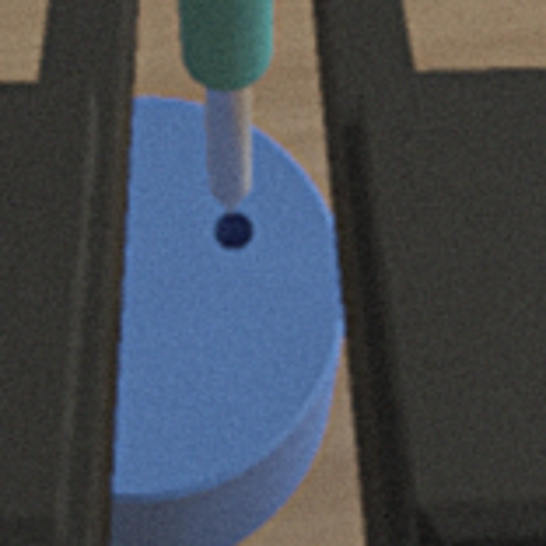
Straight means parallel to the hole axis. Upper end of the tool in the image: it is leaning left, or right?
left
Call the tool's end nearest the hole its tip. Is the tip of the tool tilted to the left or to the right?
The tip is tilted to the right.
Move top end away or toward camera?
away
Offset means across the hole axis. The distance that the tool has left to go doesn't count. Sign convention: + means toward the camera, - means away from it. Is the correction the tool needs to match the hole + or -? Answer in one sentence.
The correction is -.
